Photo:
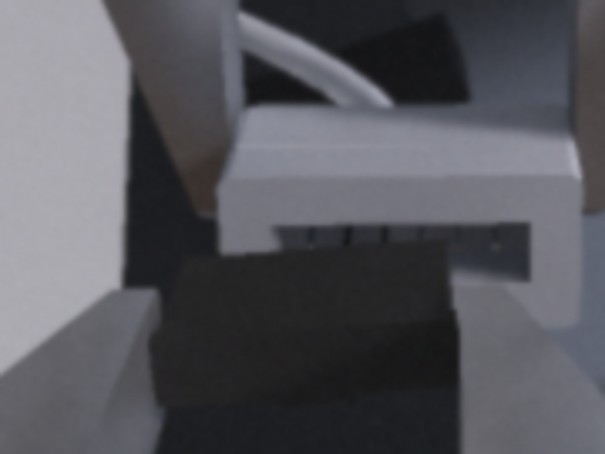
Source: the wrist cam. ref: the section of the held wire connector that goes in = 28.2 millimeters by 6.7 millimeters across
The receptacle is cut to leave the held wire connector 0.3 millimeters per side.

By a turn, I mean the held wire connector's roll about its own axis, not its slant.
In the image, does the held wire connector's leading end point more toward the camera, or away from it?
away
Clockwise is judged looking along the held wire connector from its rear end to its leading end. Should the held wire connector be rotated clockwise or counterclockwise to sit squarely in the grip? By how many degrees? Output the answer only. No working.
clockwise, 4°
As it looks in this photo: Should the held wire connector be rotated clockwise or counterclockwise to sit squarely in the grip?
clockwise
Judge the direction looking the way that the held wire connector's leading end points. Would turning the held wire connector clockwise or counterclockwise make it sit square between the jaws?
clockwise
